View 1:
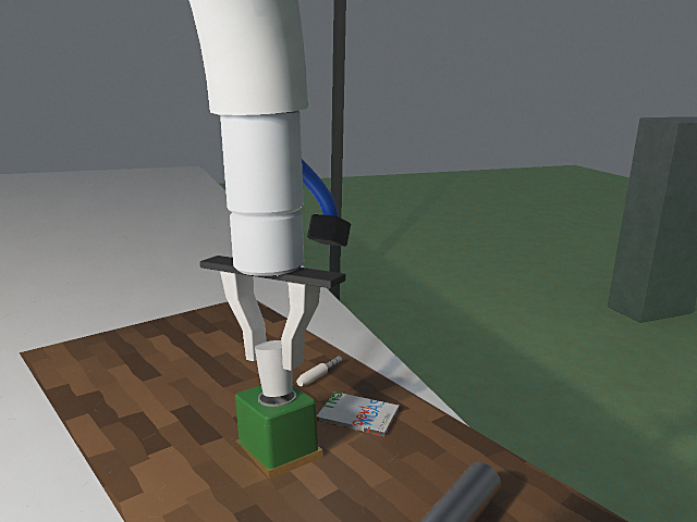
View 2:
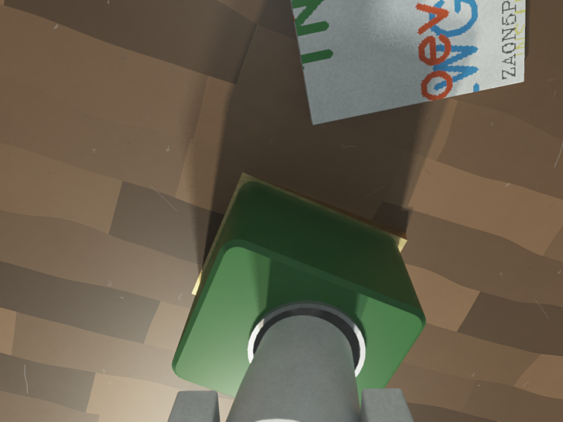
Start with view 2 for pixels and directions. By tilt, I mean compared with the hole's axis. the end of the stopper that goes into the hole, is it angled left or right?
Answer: right
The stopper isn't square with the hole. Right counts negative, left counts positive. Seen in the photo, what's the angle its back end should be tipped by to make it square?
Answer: -6°
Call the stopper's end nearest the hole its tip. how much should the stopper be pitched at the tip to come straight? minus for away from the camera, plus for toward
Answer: +4°
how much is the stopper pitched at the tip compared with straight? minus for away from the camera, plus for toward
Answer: -4°
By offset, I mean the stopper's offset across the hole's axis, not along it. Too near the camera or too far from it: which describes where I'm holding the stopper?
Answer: Too near the camera.
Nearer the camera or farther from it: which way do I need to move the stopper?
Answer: Farther from it.
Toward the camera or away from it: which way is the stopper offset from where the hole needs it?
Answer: Toward
